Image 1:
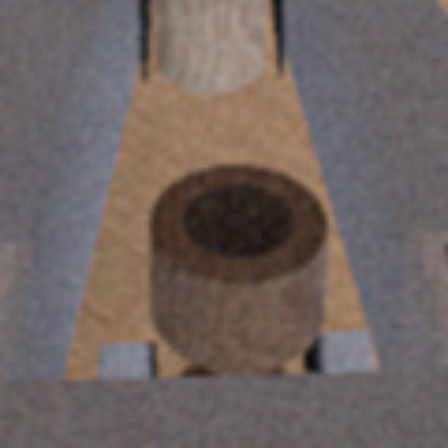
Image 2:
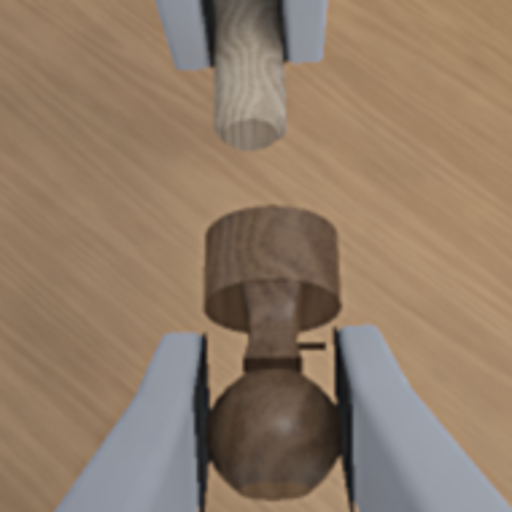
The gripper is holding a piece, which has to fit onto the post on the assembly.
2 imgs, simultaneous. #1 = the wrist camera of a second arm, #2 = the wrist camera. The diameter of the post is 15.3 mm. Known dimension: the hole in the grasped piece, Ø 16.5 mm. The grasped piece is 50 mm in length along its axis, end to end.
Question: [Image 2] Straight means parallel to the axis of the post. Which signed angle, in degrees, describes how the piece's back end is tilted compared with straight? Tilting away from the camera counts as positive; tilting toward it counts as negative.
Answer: +2.5°

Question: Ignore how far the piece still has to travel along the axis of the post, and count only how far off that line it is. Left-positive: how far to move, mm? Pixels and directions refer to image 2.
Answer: 3 mm

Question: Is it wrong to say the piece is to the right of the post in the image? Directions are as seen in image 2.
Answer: No

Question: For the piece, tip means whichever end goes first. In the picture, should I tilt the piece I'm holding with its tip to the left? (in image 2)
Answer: Yes

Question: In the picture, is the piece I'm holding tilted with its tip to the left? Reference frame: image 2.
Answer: No
